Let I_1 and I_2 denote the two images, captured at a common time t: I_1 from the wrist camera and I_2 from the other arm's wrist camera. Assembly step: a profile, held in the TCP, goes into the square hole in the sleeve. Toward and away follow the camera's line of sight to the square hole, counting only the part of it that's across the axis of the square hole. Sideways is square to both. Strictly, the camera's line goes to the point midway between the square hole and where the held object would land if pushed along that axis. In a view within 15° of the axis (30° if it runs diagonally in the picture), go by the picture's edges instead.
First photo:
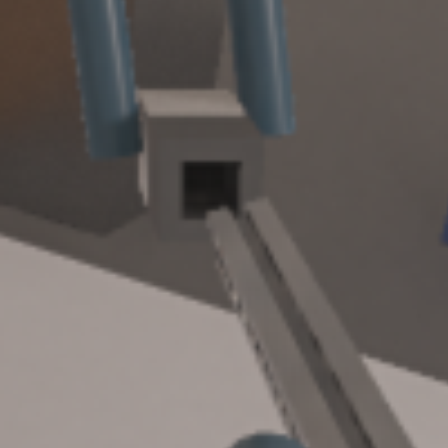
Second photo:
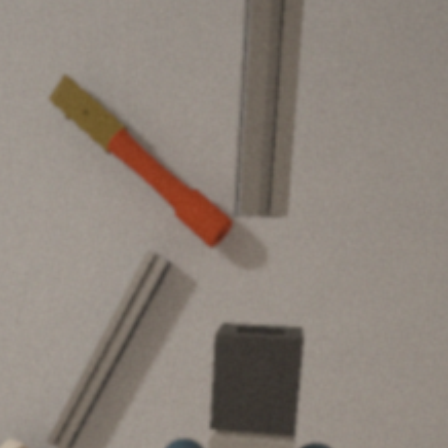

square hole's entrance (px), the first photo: (210, 190)
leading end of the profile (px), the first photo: (242, 233)
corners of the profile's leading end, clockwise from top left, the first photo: (205, 212), (266, 197), (278, 254), (218, 269)
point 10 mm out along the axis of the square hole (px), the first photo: (218, 205)
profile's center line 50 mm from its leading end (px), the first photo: (301, 351)
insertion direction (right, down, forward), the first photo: [-0.11, -0.37, 0.92]
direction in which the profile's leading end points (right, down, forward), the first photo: [-0.12, -0.39, 0.91]
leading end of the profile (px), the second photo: (259, 216)
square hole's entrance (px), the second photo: (260, 330)
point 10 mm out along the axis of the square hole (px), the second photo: (263, 284)
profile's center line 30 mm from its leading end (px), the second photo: (269, 61)
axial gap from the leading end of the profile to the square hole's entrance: 24.1 mm
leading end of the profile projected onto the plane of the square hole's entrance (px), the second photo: (251, 329)
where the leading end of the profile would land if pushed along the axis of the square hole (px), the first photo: (222, 195)

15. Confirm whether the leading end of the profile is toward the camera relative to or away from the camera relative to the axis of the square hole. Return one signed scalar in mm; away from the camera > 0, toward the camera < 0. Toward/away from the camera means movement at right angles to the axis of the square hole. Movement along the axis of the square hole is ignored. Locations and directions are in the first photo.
1.9

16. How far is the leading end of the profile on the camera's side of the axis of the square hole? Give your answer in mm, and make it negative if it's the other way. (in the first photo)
-1.9

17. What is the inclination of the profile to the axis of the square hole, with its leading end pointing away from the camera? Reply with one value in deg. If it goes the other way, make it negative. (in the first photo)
-1.5

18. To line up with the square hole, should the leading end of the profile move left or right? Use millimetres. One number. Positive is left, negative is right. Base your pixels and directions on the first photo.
1.3

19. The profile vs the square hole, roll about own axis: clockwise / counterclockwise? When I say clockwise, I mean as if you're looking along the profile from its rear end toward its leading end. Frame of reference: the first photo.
counterclockwise
